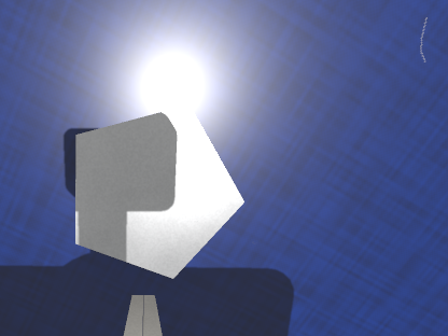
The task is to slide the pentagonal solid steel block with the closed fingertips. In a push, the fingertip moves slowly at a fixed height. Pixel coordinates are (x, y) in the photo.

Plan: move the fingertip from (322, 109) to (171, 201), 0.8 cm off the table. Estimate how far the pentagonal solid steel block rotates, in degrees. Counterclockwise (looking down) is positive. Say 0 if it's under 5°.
-39
